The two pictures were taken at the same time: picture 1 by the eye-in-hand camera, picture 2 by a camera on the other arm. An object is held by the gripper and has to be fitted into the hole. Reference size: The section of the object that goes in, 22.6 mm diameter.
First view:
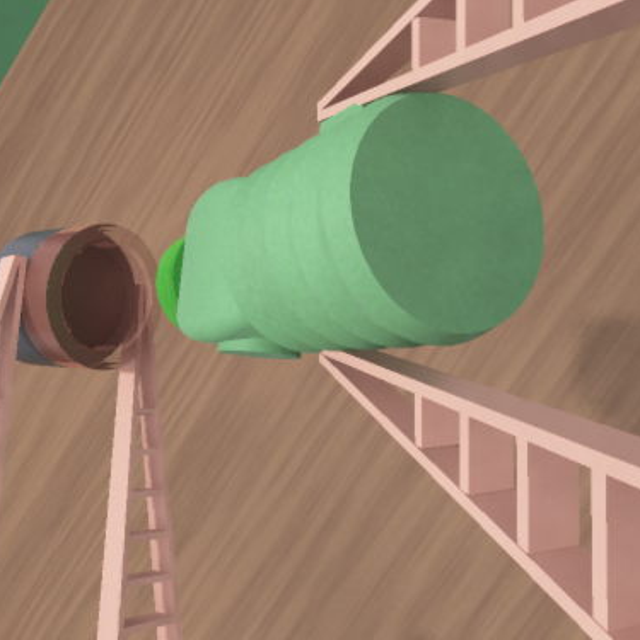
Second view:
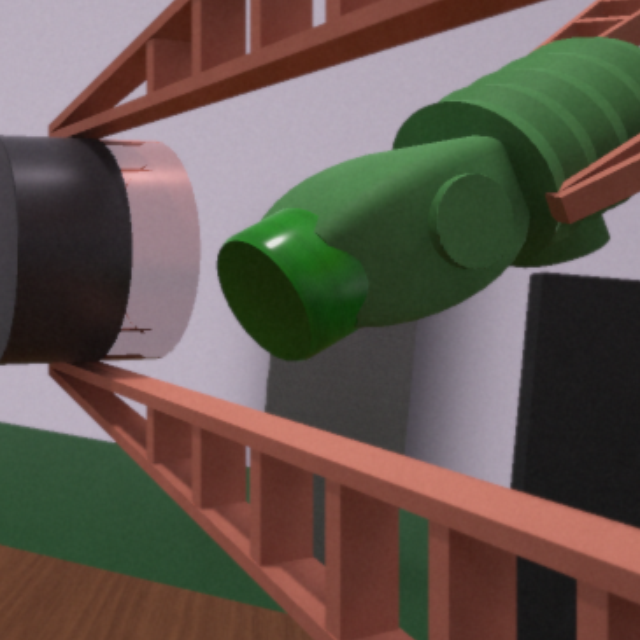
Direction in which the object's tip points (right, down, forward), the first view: [-0.45, 0.19, 0.87]
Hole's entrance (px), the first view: (108, 296)
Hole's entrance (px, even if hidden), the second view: (147, 250)
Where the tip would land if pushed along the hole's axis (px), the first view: (138, 286)
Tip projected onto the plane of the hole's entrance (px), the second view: (137, 303)
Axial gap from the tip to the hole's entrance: 21 mm
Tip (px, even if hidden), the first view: (206, 284)
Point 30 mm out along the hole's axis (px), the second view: (323, 250)

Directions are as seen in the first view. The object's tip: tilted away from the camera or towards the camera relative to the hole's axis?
Away
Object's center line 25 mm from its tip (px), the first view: (257, 269)

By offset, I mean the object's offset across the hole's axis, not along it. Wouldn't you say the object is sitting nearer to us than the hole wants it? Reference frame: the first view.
No

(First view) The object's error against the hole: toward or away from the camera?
Away
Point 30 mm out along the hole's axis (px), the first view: (208, 294)
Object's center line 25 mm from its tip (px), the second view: (378, 235)

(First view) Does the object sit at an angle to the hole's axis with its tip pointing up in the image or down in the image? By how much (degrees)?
6° down

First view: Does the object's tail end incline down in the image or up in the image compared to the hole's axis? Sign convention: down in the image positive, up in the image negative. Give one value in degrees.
-6
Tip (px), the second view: (260, 301)

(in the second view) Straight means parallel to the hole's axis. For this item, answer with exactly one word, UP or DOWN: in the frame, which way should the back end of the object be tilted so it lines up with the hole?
DOWN
